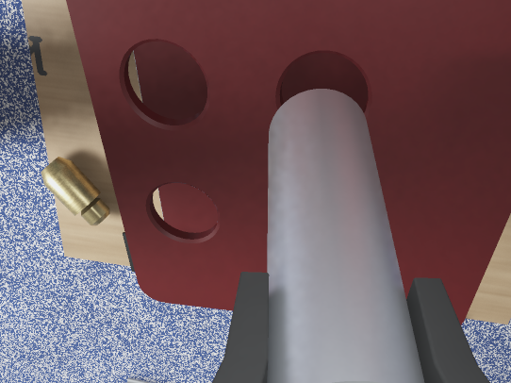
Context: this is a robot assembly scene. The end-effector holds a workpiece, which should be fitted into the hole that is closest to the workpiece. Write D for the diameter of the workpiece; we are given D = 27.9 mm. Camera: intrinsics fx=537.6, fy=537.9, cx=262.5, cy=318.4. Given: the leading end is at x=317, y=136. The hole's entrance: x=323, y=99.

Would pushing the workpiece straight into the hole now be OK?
No. Tilt the workpiece's rear end 9° to the left, pivoting on its leading end. Shift the workpiece 4.6 mm away from the viewer. Then slide it straight in.
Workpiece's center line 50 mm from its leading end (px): x=330, y=257
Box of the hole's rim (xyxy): [279, 54, 368, 140]
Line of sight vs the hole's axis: 27°
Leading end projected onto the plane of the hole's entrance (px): x=326, y=86
